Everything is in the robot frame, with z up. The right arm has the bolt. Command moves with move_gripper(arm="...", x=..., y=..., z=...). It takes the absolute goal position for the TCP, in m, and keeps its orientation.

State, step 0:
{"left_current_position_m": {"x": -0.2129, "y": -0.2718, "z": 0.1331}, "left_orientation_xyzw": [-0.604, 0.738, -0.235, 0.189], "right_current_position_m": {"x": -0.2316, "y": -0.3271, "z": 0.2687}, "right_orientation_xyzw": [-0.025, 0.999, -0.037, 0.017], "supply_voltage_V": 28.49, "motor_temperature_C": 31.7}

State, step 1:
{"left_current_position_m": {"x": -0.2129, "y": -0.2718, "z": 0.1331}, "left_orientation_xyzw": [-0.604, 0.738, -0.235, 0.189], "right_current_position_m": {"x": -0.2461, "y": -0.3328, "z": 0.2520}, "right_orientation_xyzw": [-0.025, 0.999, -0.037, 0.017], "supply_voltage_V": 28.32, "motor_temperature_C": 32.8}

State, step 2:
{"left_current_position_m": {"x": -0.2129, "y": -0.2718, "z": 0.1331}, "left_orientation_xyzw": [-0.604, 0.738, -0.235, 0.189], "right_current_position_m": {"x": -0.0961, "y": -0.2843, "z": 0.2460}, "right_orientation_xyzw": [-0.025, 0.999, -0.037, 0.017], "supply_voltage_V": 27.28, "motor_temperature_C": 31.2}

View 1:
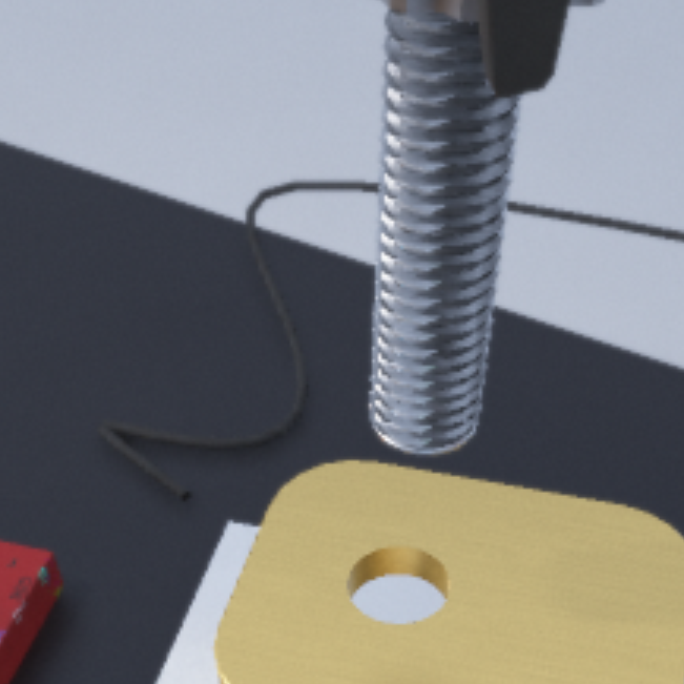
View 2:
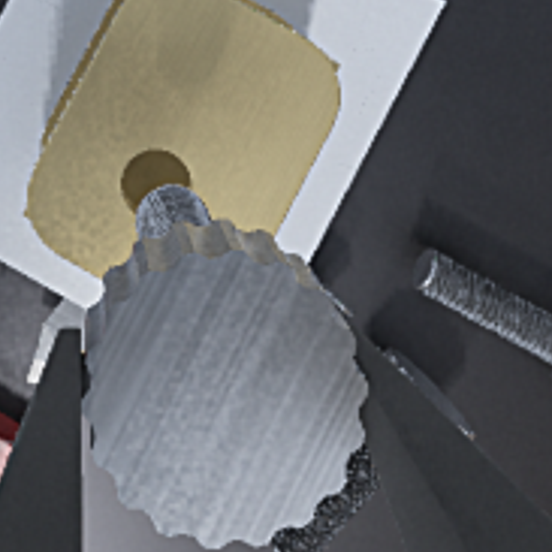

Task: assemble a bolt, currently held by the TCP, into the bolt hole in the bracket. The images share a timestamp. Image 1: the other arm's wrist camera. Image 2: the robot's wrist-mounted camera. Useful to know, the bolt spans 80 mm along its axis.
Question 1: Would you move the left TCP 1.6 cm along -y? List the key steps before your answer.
Now at {"x": -0.2129, "y": -0.2718, "z": 0.1331}
Move by {"x": 0.0000, "y": -0.0160, "z": 0.0000}
x: -0.2129 + 0.0000 = -0.2129
y: -0.2718 - 0.0160 = -0.2878
z: 0.1331 + 0.0000 = 0.1331
So: move_gripper(arm="left", x=-0.2129, y=-0.2878, z=0.1331)

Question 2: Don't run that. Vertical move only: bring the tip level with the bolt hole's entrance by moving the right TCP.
move_gripper(arm="right", x=-0.0961, y=-0.2843, z=0.2097)
